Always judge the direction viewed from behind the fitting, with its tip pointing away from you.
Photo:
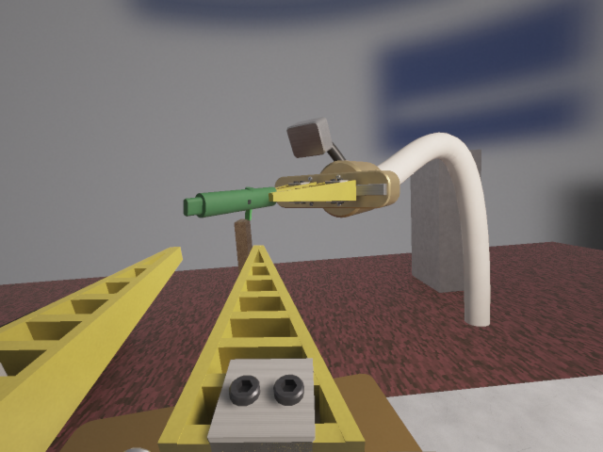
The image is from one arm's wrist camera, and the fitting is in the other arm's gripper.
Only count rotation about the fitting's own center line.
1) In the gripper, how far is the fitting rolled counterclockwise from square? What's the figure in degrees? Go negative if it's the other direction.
13
